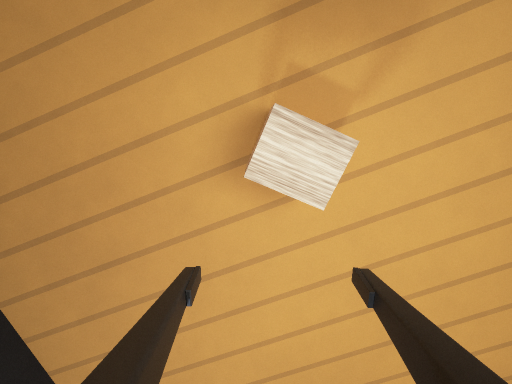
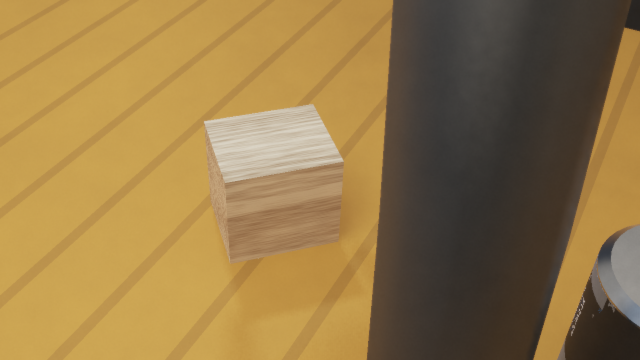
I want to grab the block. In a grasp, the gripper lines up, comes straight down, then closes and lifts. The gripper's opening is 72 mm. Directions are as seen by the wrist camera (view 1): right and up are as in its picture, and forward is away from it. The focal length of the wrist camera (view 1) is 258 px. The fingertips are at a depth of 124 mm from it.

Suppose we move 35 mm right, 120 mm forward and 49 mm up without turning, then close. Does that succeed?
No.

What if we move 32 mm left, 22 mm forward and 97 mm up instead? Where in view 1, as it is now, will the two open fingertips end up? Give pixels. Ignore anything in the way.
[151, 87] and [280, 88]

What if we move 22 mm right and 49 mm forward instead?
[249, 249] and [357, 250]

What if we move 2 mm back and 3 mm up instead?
[200, 266] and [353, 268]

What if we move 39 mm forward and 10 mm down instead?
[214, 269] and [328, 270]

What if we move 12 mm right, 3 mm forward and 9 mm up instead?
[227, 251] and [374, 253]

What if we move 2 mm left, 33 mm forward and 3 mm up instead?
[209, 250] and [327, 251]

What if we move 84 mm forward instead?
[223, 239] and [313, 240]

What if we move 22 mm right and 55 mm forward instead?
[249, 247] and [353, 248]
